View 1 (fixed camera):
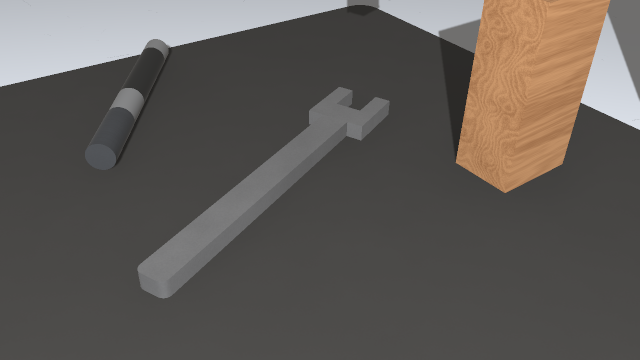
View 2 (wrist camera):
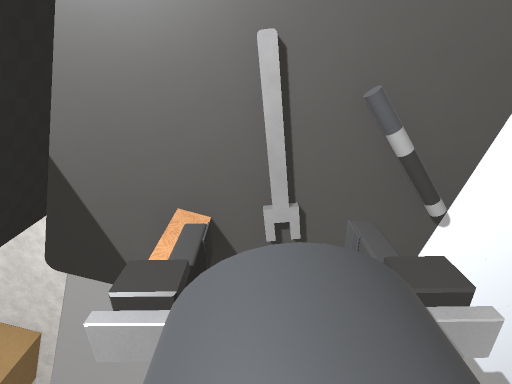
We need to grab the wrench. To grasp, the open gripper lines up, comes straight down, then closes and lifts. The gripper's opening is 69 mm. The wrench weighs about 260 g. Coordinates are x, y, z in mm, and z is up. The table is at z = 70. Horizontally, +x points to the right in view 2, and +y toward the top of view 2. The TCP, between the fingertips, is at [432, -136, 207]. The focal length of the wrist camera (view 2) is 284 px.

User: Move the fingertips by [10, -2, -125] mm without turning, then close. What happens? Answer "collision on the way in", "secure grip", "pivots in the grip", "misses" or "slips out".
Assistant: misses

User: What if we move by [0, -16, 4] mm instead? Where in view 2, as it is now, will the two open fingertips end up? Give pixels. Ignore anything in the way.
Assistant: [212, 268] and [343, 266]

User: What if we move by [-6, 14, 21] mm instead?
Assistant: [188, 236] and [350, 233]
